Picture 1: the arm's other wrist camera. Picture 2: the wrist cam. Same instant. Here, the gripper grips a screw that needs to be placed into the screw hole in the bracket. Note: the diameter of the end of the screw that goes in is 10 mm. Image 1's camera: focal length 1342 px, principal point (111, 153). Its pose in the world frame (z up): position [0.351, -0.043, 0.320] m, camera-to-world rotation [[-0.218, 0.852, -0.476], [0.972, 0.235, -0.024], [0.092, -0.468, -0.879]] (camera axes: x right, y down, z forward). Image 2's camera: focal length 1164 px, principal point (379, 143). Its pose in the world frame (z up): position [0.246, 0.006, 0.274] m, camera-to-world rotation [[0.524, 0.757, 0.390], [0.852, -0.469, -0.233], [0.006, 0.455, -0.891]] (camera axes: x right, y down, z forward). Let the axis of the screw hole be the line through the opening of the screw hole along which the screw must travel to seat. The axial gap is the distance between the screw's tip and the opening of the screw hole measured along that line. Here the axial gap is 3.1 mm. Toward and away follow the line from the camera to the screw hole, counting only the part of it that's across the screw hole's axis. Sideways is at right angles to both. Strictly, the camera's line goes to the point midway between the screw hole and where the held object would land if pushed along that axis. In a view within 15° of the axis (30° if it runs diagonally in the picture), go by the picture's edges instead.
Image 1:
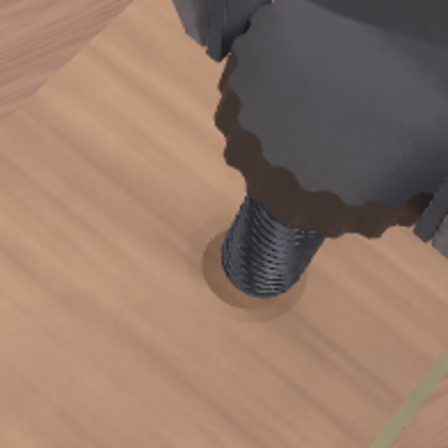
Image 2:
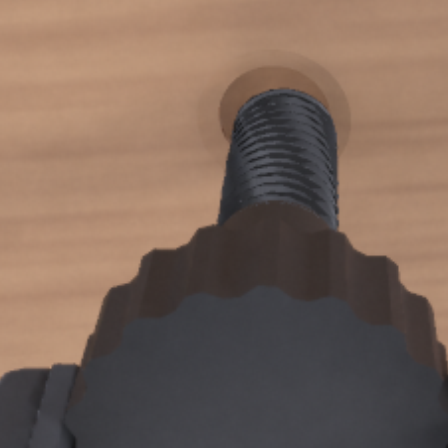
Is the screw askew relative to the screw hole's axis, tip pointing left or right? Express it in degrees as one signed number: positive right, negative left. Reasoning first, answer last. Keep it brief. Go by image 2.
Tip at (284, 133)
30 mm back along its center line: (271, 325)
If it were straight, that would be at (256, 323)
The difference has a component of 14.8 px right
At about 14.15 px/mm, that's 14.8 / 14.15 = 1.0 mm
Its tail end leans asin(1.0 / 30) = 2° that way, so its tip points left
Answer: -2

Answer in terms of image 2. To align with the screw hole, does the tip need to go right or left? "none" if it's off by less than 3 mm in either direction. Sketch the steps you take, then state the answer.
Tip at (284, 133), screw hole at (274, 120)
Gap along the axis ≈ 3.1 mm
Pushed straight in, it lands at (286, 119)
Its miss has a component of 12.2 px right
Scale that way ≈ 10.44 px/mm
Offset = 12.2 / 10.44 = 1.2 mm
Answer: none

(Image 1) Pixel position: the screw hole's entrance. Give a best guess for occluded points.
(247, 265)

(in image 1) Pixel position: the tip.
(260, 260)

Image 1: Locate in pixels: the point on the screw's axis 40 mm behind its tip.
(352, 99)

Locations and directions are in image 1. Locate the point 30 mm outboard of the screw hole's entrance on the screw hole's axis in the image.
(301, 147)

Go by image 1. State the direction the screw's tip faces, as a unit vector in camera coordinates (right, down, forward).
[-0.11, 0.44, 0.89]

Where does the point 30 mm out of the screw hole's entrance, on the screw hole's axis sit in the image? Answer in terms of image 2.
(243, 300)

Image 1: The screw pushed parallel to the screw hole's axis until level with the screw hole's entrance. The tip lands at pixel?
(255, 270)

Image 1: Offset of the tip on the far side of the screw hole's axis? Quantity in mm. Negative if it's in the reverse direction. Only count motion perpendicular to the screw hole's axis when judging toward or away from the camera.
-0.2

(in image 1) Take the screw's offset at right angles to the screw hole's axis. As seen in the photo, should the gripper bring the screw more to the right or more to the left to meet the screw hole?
It should bring it more to the left.

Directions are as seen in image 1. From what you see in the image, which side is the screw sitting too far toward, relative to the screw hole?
The right
